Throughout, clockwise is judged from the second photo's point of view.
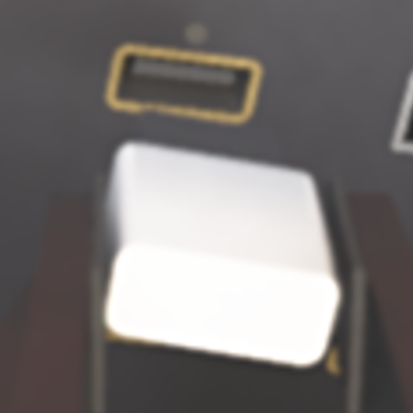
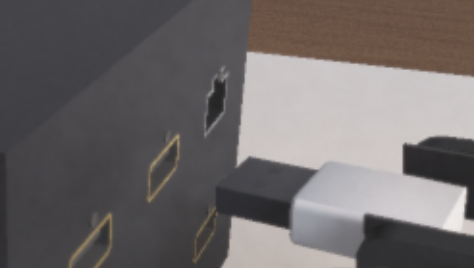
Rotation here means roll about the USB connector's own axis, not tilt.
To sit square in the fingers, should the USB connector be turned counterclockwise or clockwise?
Counterclockwise
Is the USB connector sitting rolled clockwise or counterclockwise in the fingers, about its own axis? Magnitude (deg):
Clockwise, 10.9°
